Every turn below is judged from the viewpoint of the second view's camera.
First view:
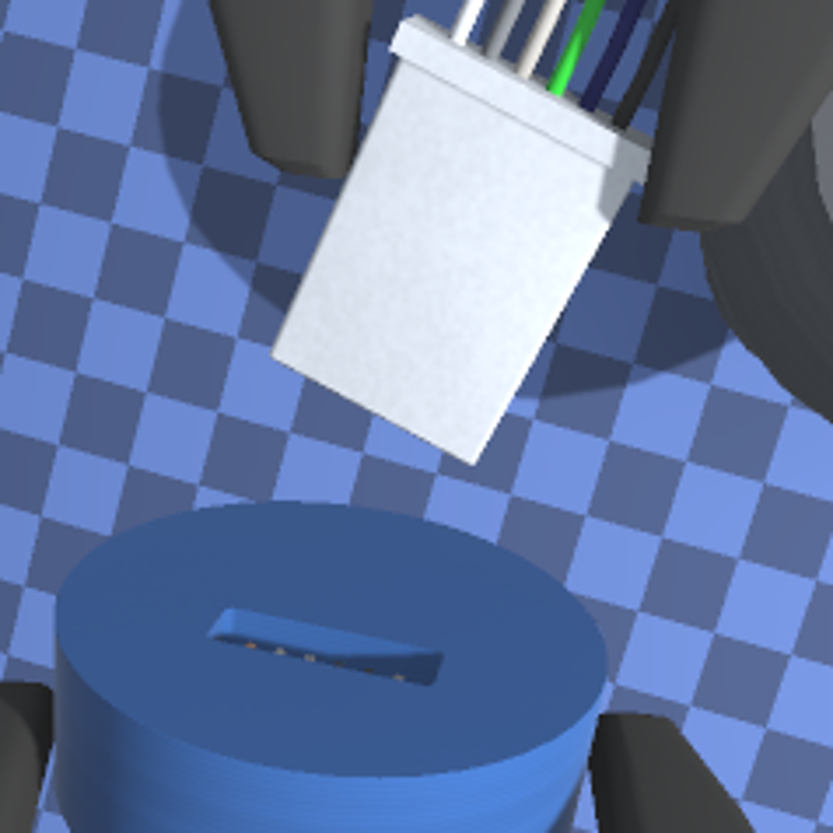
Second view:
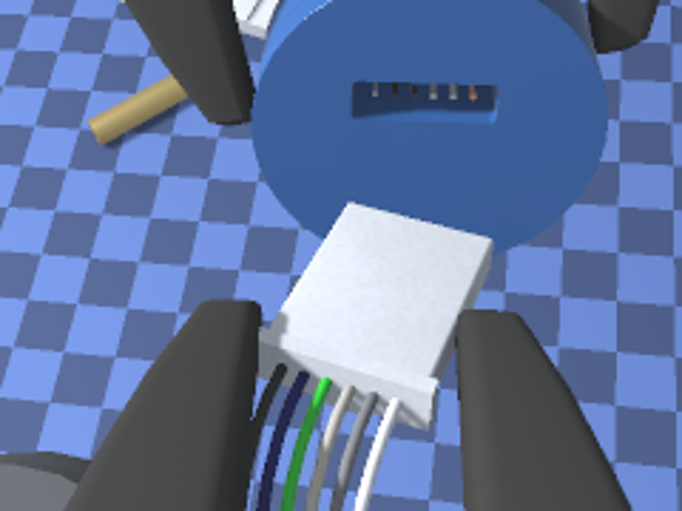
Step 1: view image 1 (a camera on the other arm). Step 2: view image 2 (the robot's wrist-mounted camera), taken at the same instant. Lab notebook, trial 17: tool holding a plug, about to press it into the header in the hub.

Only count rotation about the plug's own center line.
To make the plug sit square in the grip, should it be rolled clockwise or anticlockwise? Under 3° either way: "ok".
ok
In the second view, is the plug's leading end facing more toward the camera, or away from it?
away
